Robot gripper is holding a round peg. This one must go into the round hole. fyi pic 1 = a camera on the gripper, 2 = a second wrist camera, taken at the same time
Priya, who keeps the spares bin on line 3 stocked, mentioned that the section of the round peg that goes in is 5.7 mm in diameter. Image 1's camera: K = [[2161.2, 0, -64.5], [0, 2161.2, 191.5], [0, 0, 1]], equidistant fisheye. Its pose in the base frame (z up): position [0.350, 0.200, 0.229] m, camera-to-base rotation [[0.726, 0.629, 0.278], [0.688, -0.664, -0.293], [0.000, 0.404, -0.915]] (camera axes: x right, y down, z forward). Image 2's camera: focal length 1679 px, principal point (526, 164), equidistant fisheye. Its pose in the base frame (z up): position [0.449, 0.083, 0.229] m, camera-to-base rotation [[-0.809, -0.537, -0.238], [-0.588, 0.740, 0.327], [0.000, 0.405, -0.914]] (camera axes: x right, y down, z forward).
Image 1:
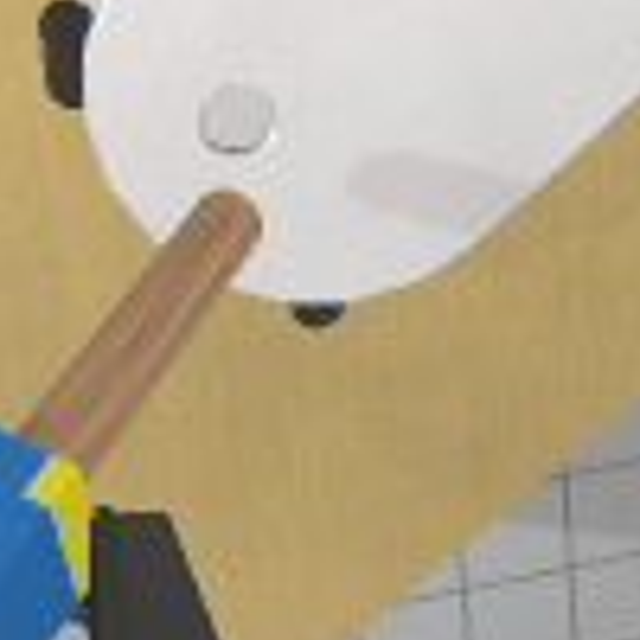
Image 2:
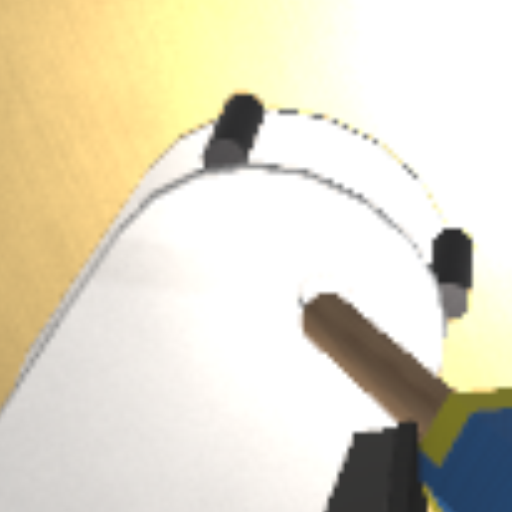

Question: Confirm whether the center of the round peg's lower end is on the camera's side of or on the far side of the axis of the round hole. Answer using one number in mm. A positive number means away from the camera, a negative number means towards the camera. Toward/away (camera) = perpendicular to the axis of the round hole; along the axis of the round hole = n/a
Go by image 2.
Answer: -4.1

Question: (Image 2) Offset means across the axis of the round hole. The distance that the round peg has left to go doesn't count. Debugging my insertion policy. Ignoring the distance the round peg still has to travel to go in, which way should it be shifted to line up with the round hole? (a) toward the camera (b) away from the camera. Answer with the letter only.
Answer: b

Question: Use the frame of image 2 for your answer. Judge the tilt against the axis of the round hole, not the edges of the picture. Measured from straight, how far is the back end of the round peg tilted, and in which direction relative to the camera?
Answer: 16.5°, toward the camera

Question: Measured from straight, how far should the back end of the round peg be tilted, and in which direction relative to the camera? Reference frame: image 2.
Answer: 16.5°, away from the camera

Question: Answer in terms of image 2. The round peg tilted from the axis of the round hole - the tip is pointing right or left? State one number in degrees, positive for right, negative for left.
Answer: -22.5

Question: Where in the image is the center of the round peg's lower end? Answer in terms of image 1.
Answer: (230, 219)

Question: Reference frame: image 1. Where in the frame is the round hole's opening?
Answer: (237, 122)

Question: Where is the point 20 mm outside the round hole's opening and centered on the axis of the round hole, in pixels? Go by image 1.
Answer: (271, 222)

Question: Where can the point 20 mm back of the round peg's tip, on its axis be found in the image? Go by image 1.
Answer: (133, 348)

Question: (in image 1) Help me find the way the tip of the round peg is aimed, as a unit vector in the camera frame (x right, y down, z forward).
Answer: [0.45, -0.45, 0.77]

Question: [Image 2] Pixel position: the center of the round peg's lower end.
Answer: (324, 317)

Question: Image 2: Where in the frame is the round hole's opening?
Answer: (325, 299)

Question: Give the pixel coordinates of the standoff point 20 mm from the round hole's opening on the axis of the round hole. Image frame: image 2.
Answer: (304, 392)

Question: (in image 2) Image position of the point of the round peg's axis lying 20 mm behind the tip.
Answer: (394, 378)

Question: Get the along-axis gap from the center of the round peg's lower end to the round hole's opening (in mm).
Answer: 11.2

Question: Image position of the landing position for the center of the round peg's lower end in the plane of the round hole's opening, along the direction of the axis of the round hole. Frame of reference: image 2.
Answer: (335, 268)

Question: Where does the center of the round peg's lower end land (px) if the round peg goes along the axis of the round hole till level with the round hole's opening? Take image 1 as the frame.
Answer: (213, 163)

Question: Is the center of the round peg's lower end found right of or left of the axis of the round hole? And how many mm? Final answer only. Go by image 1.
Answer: 2.9 mm left

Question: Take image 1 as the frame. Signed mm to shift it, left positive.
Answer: -2.9 mm

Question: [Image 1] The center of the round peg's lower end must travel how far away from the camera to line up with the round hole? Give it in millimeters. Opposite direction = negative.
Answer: -2.9

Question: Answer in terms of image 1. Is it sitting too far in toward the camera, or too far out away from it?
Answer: Too far out away from it
